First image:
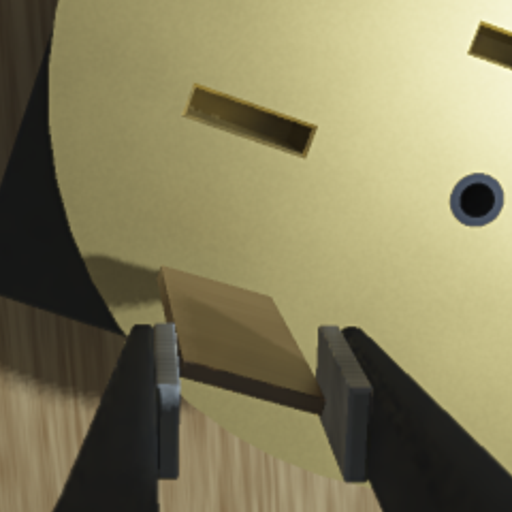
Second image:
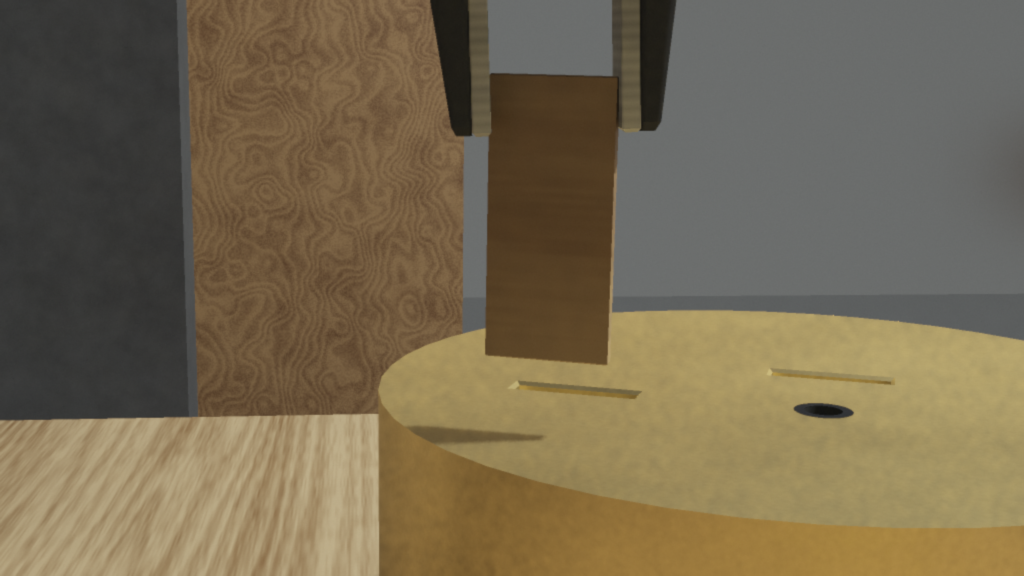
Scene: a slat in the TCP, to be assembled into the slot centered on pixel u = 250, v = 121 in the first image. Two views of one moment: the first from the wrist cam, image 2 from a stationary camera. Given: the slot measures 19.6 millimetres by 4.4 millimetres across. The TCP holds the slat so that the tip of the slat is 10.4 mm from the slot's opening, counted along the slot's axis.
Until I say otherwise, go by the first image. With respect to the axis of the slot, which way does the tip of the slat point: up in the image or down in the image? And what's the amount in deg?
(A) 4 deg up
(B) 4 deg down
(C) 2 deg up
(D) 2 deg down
C
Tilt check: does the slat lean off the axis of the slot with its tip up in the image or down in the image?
Up
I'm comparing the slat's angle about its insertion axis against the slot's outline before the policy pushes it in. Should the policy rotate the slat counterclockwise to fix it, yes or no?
No.
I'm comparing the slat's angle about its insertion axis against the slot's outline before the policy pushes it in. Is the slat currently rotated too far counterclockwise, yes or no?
Yes.
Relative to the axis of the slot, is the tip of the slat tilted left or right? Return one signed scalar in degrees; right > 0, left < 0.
0
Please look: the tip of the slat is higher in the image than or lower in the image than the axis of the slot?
Lower
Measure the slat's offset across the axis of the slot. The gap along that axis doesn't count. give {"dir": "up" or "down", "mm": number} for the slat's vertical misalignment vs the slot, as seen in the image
{"dir": "down", "mm": 24}
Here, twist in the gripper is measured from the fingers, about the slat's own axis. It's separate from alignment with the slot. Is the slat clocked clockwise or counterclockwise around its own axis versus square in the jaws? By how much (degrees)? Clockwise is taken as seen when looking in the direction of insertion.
Clockwise, 16 deg
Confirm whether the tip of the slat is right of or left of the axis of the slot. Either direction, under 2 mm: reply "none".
Left
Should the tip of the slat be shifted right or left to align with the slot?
Right
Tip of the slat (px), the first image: (214, 287)
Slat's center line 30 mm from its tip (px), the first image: (241, 359)
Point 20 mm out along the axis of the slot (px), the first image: (270, 137)
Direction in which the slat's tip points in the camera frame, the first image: [-0.03, -0.21, 0.98]
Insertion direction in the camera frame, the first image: [-0.03, -0.18, 0.98]
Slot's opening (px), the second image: (574, 389)
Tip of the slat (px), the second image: (547, 359)
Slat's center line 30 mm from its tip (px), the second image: (552, 143)
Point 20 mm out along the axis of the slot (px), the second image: (577, 265)
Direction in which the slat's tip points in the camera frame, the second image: [-0.02, 0.98, 0.20]
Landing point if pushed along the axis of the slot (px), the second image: (545, 431)
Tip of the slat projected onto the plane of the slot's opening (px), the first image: (207, 270)
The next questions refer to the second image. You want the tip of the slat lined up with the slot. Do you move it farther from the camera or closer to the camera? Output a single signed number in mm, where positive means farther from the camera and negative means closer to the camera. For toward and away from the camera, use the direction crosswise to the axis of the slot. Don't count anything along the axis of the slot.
+24
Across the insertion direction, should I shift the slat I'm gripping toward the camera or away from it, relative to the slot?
I should shift it away from the camera.
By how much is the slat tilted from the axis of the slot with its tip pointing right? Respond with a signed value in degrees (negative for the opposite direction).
0
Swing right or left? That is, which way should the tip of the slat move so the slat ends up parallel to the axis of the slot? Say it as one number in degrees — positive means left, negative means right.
0
